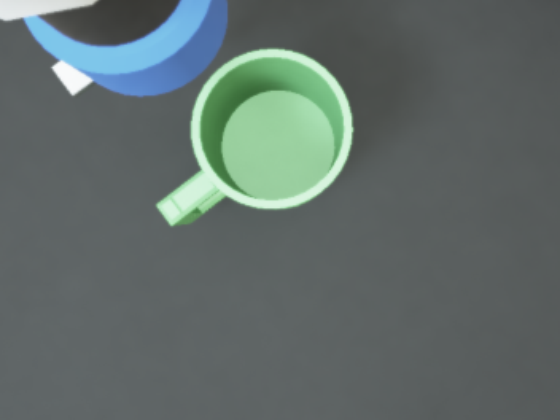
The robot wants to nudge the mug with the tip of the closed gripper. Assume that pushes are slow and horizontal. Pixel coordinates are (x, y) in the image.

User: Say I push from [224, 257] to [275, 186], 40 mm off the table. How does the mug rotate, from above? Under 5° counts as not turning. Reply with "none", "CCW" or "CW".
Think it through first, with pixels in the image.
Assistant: In the image, it goes mostly up.
The center of mass is at [266, 146].
The push's line passes right of the center of mass.
Pushing up, right of the center of mass, turns it counterclockwise.
Answer: CCW
